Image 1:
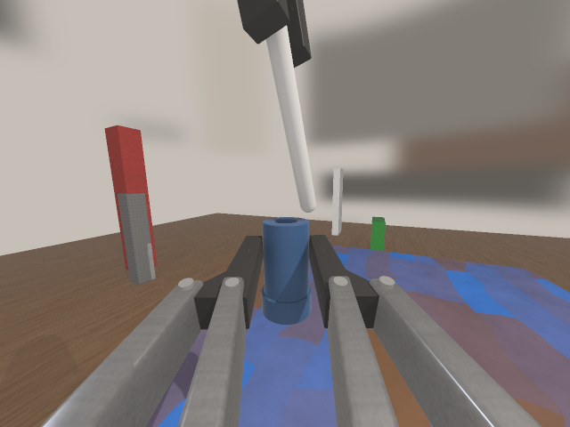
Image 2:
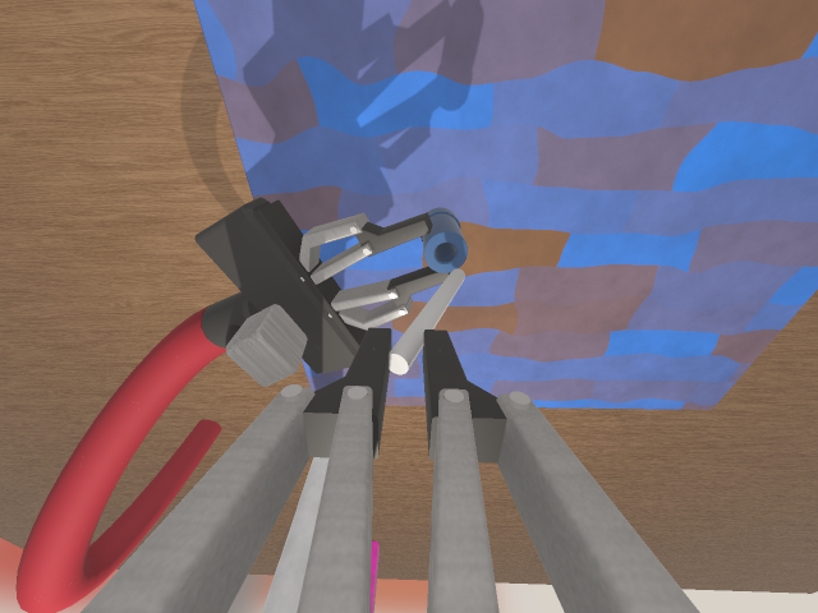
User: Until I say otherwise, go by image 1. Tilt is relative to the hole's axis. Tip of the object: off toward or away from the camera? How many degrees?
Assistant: Away, 19°
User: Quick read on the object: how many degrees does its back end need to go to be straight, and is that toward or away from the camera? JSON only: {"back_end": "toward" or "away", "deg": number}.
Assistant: {"back_end": "away", "deg": 19}
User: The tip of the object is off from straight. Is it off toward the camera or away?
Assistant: away
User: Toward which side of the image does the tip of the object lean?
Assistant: Right
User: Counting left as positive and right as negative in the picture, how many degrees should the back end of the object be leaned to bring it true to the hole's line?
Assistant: -11°
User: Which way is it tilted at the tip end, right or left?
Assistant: right
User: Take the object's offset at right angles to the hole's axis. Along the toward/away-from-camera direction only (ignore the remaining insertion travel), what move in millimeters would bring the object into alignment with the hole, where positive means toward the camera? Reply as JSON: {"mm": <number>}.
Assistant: {"mm": 3.6}
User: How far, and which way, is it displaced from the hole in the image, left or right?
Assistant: 13.0 mm right
